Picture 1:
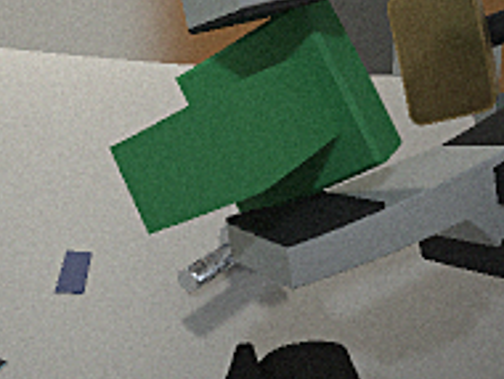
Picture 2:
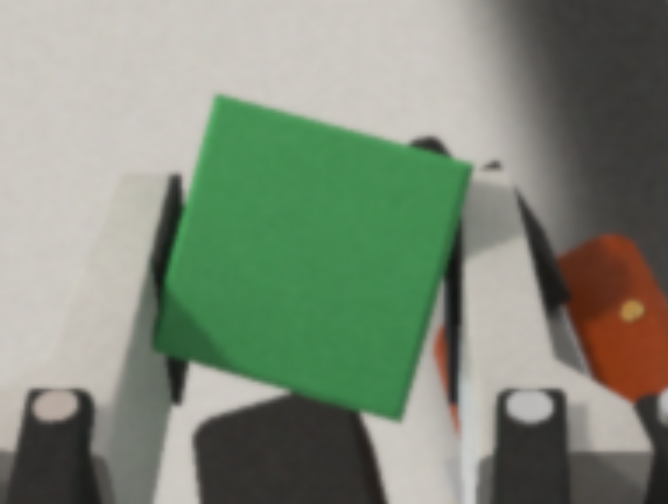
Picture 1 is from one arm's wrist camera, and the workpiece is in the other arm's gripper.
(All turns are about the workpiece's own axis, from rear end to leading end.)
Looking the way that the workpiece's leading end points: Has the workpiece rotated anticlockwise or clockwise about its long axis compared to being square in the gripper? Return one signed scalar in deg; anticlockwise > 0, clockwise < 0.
-15.9

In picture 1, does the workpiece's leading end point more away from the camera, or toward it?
toward
